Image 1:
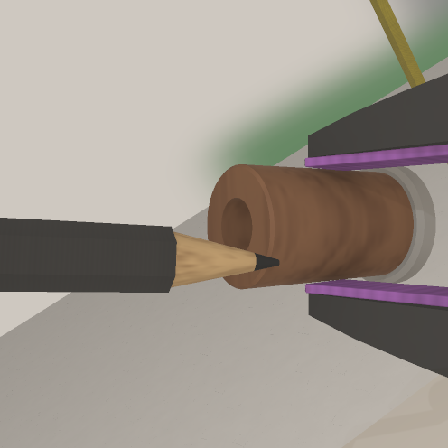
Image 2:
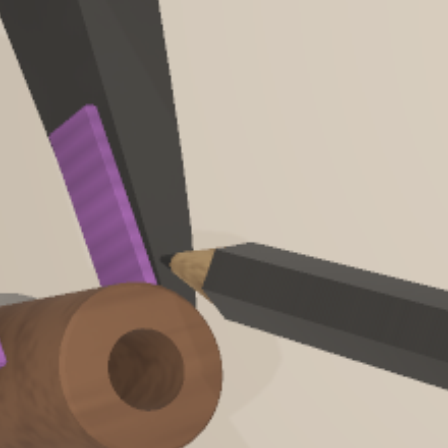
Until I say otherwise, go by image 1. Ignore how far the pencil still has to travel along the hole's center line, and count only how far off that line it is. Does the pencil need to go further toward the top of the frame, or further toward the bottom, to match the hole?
Further toward the top

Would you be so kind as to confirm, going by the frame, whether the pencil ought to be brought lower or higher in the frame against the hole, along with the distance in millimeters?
Higher, 5.0 mm

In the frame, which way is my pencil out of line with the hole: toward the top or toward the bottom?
bottom

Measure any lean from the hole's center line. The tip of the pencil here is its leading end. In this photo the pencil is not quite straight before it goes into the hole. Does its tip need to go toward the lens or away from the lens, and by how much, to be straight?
Away from the lens, 14°

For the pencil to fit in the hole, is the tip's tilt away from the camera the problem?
No

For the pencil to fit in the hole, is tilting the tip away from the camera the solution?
Yes

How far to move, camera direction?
10.1 mm away from the camera.

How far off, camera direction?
10.1 mm too close to the camera.

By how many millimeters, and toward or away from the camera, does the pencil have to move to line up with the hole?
10.1 mm away from the camera.

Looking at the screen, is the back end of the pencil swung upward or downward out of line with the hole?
upward

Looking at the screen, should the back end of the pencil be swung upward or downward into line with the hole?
downward

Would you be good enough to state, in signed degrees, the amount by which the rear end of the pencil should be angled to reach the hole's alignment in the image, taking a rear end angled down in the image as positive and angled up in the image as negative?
+5°
